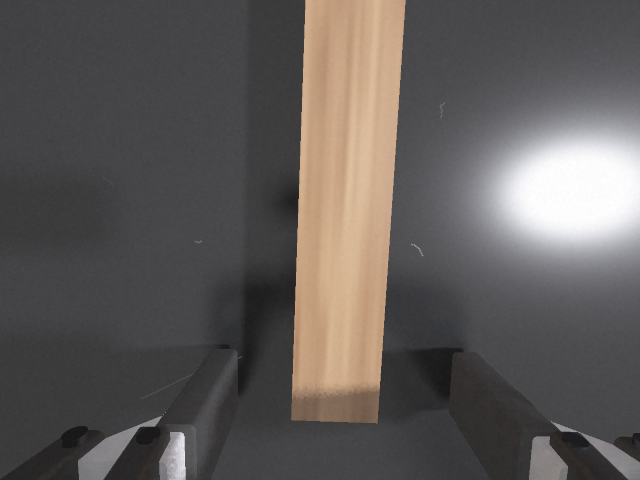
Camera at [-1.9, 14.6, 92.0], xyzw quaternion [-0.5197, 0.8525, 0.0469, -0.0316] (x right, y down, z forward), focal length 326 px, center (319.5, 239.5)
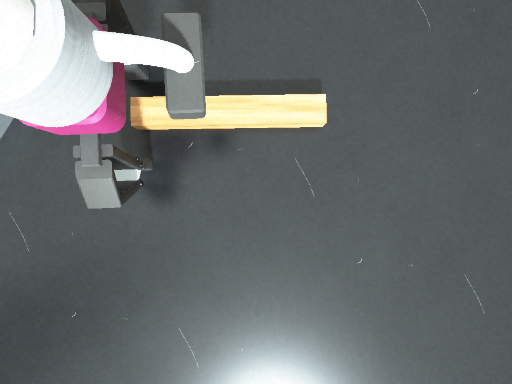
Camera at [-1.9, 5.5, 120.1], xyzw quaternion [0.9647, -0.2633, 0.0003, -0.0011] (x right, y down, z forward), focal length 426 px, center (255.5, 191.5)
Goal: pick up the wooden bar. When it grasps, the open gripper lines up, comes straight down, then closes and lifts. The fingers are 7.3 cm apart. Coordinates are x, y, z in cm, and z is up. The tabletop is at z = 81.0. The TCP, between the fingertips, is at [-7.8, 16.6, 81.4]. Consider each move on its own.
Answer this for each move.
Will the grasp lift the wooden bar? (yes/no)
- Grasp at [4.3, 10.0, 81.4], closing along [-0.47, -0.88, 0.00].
yes
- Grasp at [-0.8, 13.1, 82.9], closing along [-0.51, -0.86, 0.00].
yes
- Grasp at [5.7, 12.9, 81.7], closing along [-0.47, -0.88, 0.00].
no
